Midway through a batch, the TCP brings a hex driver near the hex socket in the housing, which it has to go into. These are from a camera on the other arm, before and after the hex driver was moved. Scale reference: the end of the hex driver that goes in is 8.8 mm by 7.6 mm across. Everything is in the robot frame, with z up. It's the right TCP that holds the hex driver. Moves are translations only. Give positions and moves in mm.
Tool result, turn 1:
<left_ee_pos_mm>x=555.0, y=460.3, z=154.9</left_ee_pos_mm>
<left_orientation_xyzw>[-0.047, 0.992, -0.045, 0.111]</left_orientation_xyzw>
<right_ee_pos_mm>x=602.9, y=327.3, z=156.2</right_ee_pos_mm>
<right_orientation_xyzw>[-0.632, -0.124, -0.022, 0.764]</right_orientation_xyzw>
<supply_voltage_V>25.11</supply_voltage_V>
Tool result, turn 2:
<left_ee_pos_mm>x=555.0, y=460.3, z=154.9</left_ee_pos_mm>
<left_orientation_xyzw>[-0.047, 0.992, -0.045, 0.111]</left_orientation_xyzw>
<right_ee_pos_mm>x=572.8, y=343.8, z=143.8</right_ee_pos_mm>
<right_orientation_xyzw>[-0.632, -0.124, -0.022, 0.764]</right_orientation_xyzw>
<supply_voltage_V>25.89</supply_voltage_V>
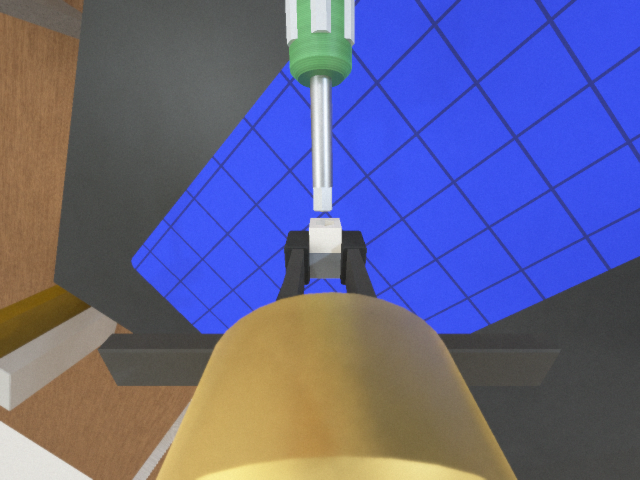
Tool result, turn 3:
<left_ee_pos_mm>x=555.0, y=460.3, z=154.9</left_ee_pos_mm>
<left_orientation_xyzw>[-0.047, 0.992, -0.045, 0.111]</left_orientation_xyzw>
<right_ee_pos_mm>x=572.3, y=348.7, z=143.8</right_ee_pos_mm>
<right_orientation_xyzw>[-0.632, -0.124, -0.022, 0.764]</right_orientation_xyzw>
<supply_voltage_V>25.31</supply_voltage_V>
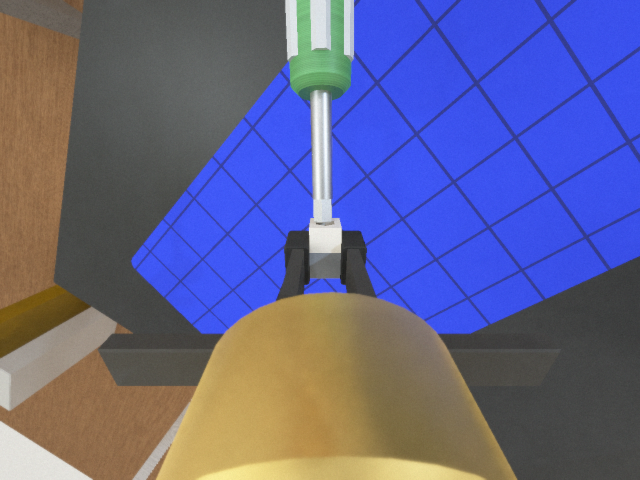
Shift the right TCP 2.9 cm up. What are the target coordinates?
x=572.3, y=348.7, z=172.8
